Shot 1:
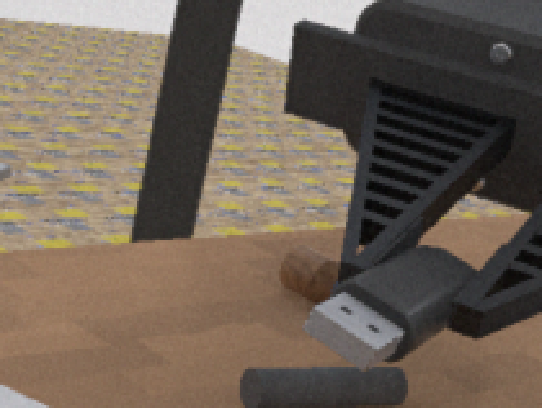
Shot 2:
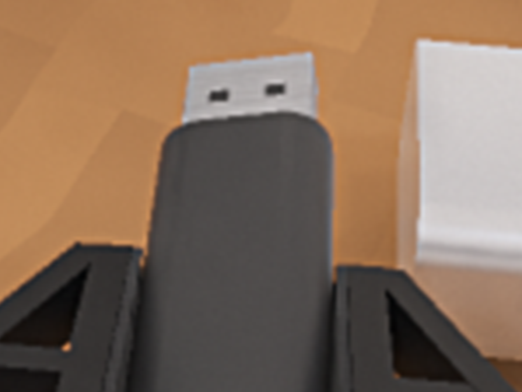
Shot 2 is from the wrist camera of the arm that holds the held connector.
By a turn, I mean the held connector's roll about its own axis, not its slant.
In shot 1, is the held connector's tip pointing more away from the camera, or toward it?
Toward

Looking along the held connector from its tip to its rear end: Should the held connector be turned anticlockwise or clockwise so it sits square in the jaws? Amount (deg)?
Anticlockwise, 13 deg

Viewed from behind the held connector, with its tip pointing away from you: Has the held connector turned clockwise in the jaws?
No

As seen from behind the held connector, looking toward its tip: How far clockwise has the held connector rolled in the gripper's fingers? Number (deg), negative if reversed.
-13

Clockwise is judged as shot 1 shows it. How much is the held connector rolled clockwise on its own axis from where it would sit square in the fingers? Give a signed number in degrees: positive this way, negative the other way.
13
